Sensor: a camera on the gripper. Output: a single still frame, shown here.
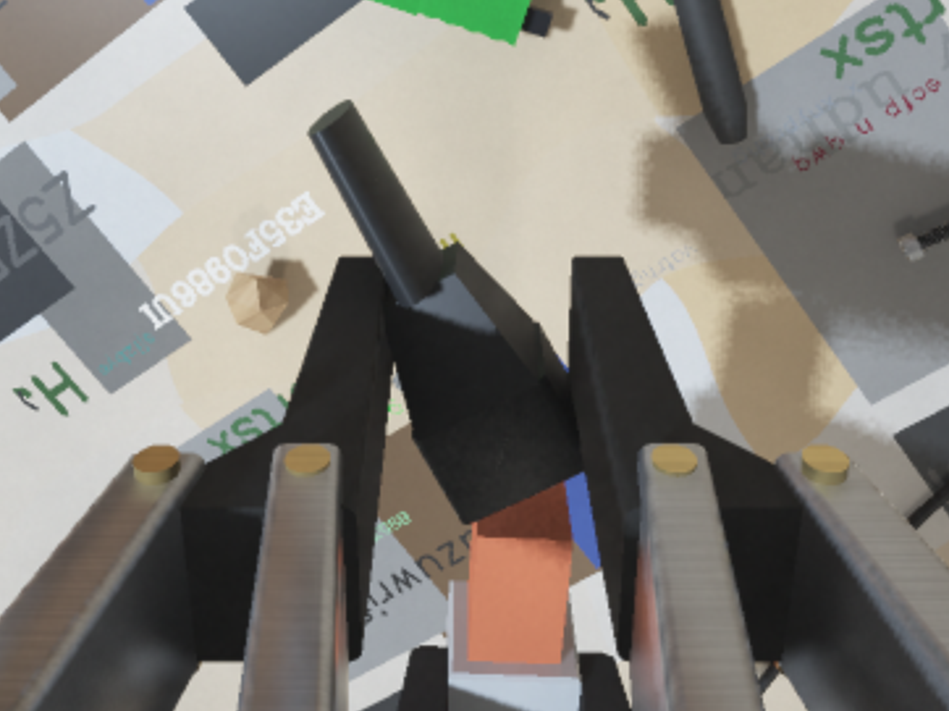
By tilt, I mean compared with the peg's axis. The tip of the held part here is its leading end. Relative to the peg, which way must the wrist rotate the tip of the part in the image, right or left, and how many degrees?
Left, 32 degrees
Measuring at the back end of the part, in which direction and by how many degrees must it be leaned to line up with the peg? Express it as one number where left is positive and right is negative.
-32°
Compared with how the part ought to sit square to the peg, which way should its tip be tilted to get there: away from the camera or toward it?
Away from the camera
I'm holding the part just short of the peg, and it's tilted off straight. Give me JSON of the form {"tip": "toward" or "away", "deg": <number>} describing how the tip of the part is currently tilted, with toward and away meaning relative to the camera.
{"tip": "toward", "deg": 5}
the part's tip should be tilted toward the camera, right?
no
